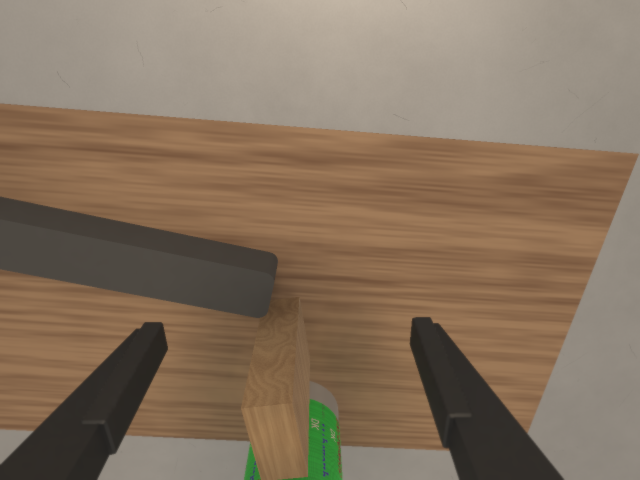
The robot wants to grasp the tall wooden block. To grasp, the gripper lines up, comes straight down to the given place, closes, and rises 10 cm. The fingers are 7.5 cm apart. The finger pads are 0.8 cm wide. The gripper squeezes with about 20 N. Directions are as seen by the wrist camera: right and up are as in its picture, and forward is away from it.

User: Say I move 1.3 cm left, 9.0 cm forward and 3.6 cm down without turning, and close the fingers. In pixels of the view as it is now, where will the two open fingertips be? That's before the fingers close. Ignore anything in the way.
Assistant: [206, 364] and [348, 361]

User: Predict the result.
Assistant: It's held firmly, and lifts cleanly.

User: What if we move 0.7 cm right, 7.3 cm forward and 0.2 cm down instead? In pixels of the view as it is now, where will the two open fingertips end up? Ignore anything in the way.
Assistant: [236, 305] and [391, 302]

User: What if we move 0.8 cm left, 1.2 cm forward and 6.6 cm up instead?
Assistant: [155, 130] and [379, 126]
